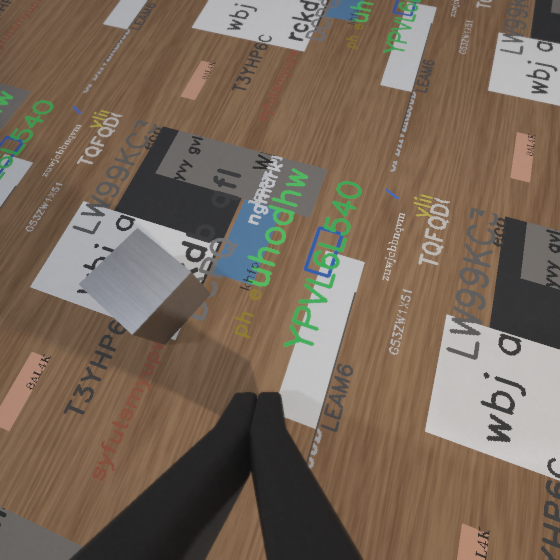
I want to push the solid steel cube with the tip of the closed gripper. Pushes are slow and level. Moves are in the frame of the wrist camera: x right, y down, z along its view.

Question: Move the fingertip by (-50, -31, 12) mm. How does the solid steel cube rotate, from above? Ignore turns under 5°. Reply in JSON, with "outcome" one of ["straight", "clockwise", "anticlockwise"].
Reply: {"outcome": "clockwise"}
